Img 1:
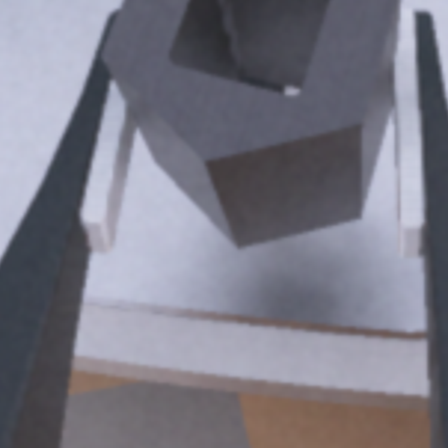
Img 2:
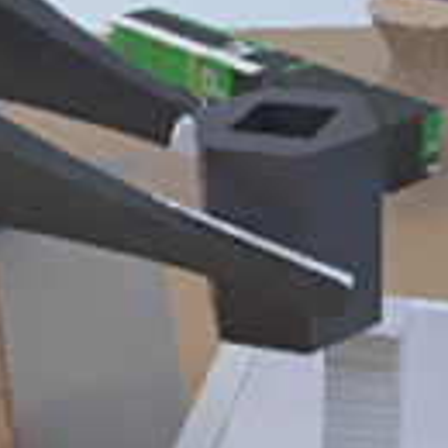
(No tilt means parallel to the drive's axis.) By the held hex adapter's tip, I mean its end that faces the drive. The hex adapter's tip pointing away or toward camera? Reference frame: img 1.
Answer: away

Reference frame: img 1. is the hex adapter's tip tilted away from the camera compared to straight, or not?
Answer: yes

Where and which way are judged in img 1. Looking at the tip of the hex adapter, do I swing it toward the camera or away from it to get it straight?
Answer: Toward

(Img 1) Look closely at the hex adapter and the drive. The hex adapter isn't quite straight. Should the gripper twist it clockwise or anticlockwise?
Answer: anticlockwise

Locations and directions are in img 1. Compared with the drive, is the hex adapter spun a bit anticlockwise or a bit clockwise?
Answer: clockwise

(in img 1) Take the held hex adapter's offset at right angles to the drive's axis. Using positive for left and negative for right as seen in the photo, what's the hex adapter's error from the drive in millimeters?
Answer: -2.7 mm

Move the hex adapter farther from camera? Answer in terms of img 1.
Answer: Yes

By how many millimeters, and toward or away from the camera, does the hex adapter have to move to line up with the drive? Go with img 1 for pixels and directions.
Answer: 12.4 mm away from the camera.
